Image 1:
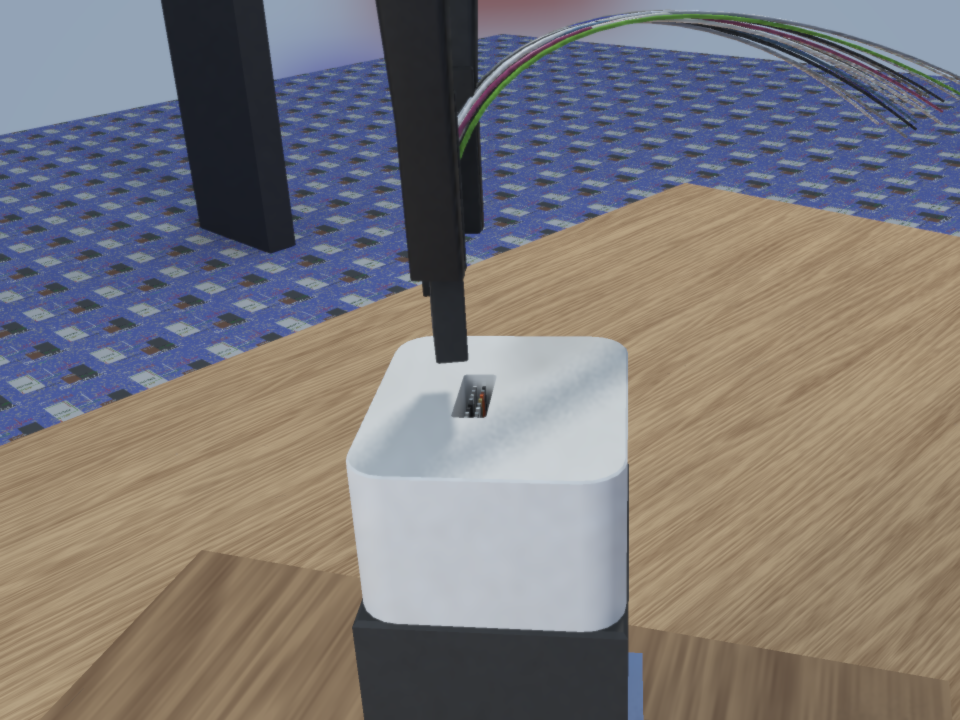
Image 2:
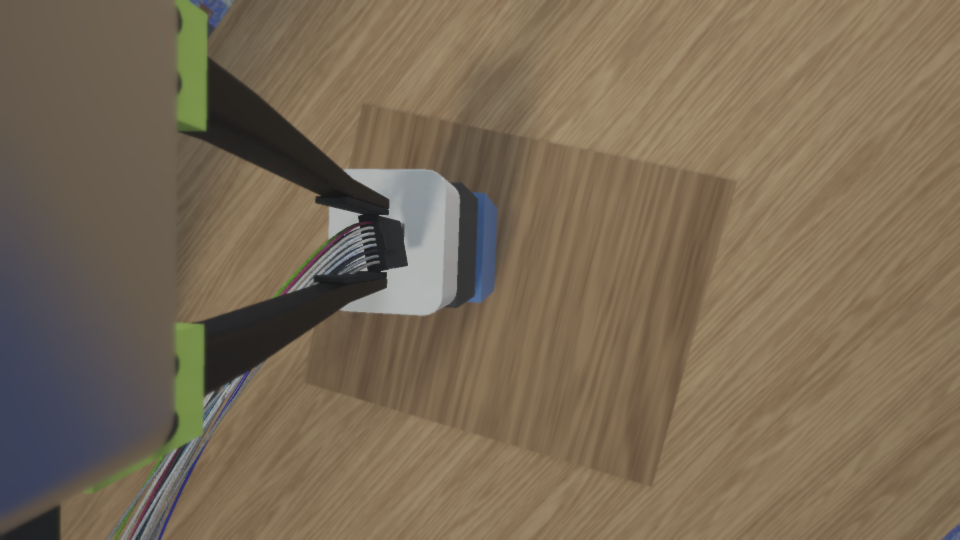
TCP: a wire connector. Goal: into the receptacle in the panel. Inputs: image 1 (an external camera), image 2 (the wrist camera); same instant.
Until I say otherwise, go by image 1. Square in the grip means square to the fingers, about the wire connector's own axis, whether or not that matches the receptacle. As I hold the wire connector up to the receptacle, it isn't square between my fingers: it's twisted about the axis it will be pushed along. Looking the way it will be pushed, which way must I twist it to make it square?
Clockwise

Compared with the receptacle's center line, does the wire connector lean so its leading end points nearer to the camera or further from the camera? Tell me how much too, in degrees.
0 deg

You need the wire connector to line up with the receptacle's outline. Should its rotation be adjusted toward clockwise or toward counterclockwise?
It should be adjusted toward clockwise.

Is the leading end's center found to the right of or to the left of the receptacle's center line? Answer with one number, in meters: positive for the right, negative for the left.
-0.0045

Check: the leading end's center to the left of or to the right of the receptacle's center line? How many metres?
0.0045 m left
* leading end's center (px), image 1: [449, 343]
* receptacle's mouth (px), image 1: [474, 395]
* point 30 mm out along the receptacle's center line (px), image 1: [466, 260]
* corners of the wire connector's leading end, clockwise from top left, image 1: [432, 326], [462, 324], [468, 362], [436, 364]
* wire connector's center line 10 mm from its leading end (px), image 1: [446, 298]
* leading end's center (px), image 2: [397, 244]
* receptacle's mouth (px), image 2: [396, 244]
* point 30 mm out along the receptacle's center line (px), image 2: [368, 242]
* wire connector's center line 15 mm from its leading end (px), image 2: [383, 243]
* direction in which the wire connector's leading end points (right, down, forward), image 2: [0.13, -0.04, 0.99]
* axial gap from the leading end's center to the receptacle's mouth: 0.0119 m
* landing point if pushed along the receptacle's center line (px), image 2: [405, 245]
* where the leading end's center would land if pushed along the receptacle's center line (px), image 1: [453, 394]
